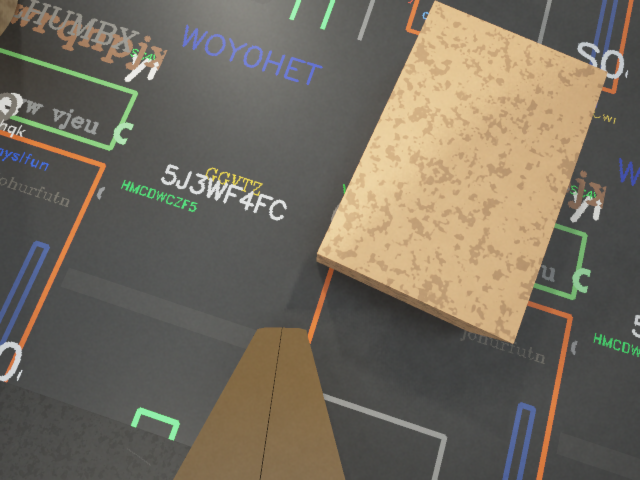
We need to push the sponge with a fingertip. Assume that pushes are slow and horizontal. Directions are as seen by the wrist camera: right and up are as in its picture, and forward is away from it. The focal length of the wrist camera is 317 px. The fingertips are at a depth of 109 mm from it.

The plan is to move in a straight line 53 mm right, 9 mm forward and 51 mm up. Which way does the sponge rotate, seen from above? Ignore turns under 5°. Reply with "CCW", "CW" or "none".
none

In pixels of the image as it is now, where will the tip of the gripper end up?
[429, 190]
